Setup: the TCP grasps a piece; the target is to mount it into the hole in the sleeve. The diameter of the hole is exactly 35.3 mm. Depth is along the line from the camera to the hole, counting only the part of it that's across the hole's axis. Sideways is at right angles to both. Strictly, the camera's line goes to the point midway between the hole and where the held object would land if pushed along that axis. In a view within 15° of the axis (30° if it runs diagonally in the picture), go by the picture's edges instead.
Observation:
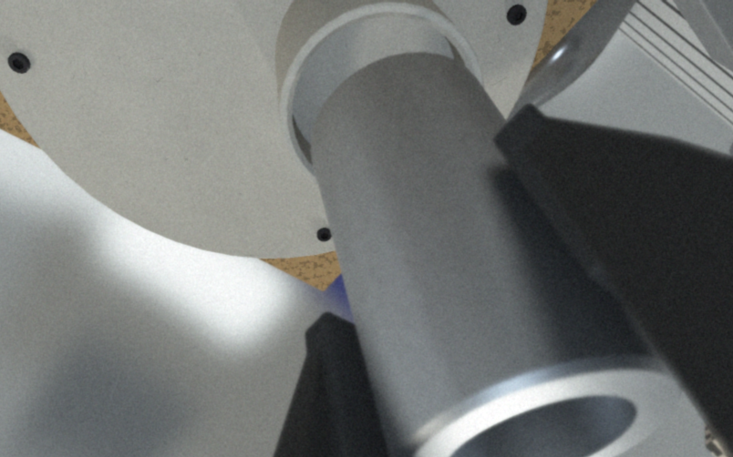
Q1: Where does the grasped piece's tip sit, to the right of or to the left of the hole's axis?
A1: right

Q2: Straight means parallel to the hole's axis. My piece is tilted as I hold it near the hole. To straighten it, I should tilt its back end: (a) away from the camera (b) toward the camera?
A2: b

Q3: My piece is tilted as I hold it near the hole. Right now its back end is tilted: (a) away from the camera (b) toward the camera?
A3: a

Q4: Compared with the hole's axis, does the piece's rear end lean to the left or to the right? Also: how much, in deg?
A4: right, 1°

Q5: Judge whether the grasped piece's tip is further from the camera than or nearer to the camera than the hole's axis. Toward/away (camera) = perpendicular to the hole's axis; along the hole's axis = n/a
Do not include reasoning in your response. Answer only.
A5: further

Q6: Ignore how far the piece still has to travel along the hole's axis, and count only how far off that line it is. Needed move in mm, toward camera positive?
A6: 2 mm
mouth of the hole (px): (383, 115)
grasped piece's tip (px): (399, 139)
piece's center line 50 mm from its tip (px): (504, 370)
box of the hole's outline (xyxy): [292, 18, 472, 193]
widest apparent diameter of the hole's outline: 187 px
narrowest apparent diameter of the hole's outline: 167 px
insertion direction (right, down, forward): [-0.11, -0.64, 0.76]
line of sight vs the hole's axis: 26°
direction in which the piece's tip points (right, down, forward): [-0.19, -0.74, 0.64]
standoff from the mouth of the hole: 9 mm
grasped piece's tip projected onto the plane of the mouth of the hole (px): (391, 120)
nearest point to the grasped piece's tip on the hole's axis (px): (391, 134)
